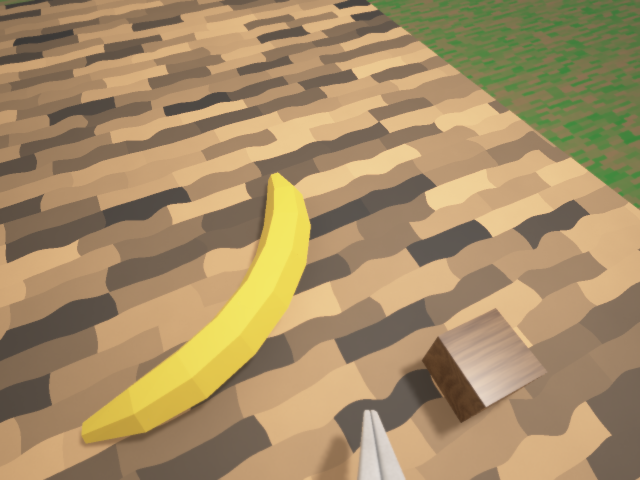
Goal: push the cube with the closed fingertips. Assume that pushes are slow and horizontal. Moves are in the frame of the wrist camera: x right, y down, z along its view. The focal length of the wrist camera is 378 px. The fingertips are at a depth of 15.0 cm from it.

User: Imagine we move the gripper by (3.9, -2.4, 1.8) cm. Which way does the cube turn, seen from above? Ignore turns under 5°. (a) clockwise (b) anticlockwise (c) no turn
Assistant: a

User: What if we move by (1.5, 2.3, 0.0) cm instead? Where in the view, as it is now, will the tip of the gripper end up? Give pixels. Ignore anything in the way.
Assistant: (407, 474)

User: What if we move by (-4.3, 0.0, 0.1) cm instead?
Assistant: (262, 416)
